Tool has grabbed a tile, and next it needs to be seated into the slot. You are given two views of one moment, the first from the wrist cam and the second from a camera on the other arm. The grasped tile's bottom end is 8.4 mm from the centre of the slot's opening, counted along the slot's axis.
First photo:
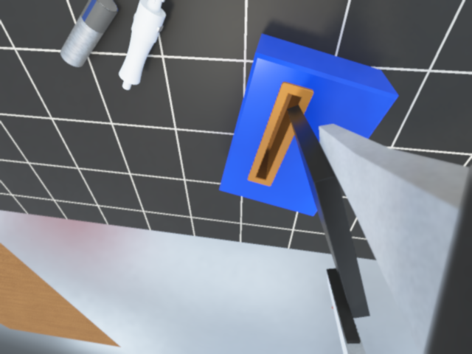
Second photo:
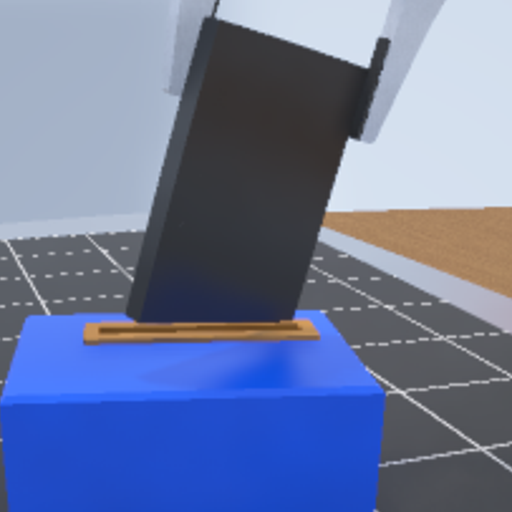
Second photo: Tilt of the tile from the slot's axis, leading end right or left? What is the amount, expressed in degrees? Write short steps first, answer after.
Leading end at (214,318)
50 mm back along its center line: (261,151)
If it were straight, that would be at (218,145)
The difference has a component of 43.1 px right
At about 3.63 px/mm, that's 43.1 / 3.63 = 11.9 mm
Its tail end leans asin(11.9 / 50) = 14° that way, so its leading end points left
Final answer: Left, 14°
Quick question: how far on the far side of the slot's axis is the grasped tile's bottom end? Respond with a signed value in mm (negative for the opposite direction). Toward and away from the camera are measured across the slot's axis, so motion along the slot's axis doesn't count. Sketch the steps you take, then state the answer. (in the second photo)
The second photo: leading end at (214,318), slot at (200,327)
The first photo: leading end at (306,156), slot at (275,142)
Let g be the gap along the axis, d the offset away from the second photo's camera, and s the offset to the right in the second photo
s ≈ 4.2 mm
In the second photo it looks 2.6 mm out along the axis: 0.96 g + 0.29 d = 2.6
In the first photo it looks 18.8 mm across the axis (right is positive): -0.93 d + 0.36 s = 18.8
Solving: g = 8.3 mm, d = -18.6 mm
Final answer: -18.6
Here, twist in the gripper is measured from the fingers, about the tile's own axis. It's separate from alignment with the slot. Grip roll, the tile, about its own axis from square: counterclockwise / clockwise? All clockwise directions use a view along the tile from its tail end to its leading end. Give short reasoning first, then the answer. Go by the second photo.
Across its leading end, its midline runs from (207,314) to (222,323)
Square in the fingers, that would run from (209,315) to (220,323)
So it's rolled about 10° counterclockwise
Final answer: Counterclockwise
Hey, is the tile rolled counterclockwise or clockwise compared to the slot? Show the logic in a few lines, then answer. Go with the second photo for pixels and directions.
Across its leading end, its midline runs from (207,314) to (222,323)
Matched to the slot, that would run from (213,315) to (215,322)
So it's rolled about 36° counterclockwise
Final answer: Counterclockwise
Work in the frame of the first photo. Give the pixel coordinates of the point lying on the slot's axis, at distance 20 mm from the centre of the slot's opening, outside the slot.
(274,162)
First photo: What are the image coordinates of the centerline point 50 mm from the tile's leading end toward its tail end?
(325,204)
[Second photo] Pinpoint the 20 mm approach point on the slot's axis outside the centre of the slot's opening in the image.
(201,265)
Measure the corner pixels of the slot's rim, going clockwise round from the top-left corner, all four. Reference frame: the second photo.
(99,326), (297,322), (301,329), (99,333)
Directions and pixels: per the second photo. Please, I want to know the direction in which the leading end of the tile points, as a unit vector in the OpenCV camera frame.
[-0.28, 0.90, 0.33]
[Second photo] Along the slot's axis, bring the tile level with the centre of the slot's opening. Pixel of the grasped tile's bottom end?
(214,346)
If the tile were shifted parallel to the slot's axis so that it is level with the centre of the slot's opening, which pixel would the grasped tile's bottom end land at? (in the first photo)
(306,148)
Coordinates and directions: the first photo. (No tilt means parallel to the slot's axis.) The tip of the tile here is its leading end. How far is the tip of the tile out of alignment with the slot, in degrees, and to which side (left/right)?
6 degrees, left
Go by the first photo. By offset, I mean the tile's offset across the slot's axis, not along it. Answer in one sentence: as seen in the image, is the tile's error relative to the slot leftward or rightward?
Its error is rightward.
